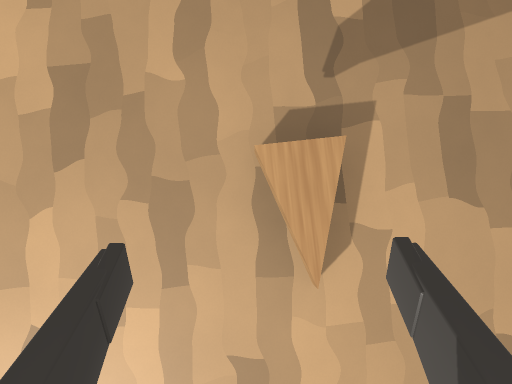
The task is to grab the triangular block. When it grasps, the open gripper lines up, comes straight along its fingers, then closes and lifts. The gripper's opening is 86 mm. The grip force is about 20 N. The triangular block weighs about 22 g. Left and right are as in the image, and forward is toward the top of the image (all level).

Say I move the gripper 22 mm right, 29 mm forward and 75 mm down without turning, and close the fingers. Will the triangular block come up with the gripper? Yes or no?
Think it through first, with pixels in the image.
Open fingertips: [218, 195] and [383, 191]
Their height above the table: 14 mm
Way in: clear.
The fingers overlap it by 13 mm from their tips.
Width at the pads: 34 mm
Once gripped, the pads press on it about 20° from head-on.
Weight: about 22 g
Center of mass: [303, 190]
The pads can hold that.
Answer: Yes
